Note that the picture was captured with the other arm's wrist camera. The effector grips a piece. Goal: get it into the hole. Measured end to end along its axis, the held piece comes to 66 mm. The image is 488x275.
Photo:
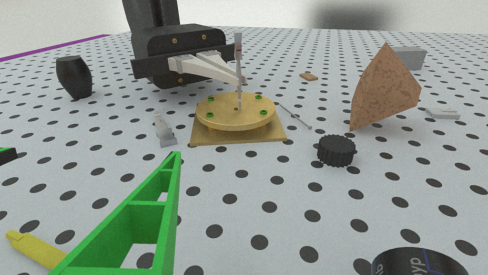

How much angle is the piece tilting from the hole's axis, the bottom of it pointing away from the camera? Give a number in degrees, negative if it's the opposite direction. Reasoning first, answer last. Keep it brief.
If it were straight, the piece would be seen about 65° from end-on
It's seen about 65° from end-on
Its top leans 65 - 65 = 0°
Answer: 0

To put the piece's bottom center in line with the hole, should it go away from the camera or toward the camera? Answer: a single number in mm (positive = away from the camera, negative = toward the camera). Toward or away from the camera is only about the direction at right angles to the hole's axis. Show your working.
Bottom at (239, 108), hole at (235, 109)
Gap along the axis ≈ 1.7 mm
Pushed straight in, it lands at (239, 110)
Its miss has a component of 1.4 px toward the camera
Scale that way ≈ 0.46 px/mm
Offset = 1.4 / 0.46 = 3.0 mm
Answer: 3.0
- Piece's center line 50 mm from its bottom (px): (238, 52)
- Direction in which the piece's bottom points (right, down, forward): [0.01, 0.86, 0.52]
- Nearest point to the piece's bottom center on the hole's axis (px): (235, 107)
